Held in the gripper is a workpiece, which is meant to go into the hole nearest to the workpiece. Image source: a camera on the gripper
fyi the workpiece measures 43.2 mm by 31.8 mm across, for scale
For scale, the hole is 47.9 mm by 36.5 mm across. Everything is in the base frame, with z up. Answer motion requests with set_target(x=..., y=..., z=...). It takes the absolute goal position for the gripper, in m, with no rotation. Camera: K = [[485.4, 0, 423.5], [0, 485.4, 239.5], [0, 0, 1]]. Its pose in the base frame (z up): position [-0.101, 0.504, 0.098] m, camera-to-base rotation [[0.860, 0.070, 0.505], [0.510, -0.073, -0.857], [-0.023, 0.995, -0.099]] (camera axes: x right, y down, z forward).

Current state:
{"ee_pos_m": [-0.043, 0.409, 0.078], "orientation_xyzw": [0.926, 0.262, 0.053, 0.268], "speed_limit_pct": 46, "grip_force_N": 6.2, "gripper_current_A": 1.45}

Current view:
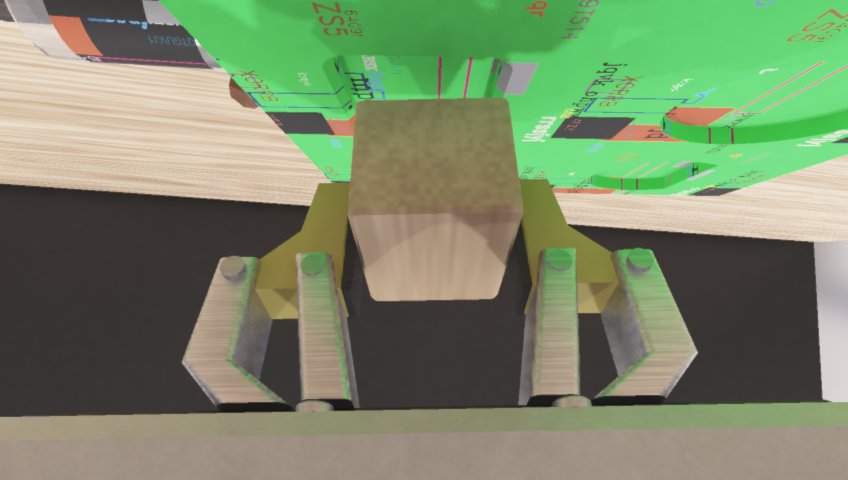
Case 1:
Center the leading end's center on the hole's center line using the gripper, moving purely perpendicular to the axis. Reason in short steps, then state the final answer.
Now at [-0.043, 0.409, 0.078]
Move by [-0.001, -0.005, 0.000]
x: -0.043 - 0.001 = -0.044
y: 0.409 - 0.005 = 0.404
z: 0.078 + 0.000 = 0.078
So: set_target(x=-0.044, y=0.404, z=0.078)
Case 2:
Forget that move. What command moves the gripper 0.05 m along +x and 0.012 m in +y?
set_target(x=0.007, y=0.421, z=0.078)
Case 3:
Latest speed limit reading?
46%
